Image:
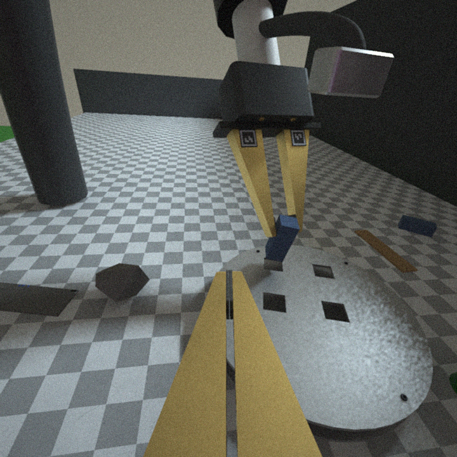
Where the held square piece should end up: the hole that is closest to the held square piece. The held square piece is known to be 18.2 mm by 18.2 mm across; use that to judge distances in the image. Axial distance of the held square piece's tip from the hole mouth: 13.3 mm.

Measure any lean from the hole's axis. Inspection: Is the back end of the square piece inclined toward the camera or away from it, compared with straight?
The back end is inclined 4° toward the camera.
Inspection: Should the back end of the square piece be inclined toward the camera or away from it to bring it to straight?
The back end should be inclined 4° away from the camera.
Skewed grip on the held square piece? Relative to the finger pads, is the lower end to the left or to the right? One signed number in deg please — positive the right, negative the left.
-6
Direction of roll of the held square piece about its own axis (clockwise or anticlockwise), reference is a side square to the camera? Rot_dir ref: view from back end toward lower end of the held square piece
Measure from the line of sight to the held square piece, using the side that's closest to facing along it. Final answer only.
Anticlockwise
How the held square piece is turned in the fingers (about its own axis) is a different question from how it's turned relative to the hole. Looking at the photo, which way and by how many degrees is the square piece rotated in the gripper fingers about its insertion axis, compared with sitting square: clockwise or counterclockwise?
clockwise, 24°
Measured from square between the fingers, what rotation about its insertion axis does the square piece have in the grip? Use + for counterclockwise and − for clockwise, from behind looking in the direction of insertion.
-24°
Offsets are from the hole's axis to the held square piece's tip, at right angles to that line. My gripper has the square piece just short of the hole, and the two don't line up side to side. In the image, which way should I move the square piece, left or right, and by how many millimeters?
Right, 1.8 mm
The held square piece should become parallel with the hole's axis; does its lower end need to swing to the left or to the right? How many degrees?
Right, 11°
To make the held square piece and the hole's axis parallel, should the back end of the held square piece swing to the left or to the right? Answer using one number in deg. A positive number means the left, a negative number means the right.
11
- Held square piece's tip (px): (273, 254)
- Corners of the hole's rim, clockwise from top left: (264, 257), (282, 259), (283, 271), (263, 269)
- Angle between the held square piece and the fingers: 44°
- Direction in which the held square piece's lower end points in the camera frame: [-0.22, 0.76, 0.61]
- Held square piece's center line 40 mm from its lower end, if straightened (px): (280, 222)
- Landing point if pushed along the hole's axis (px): (271, 263)
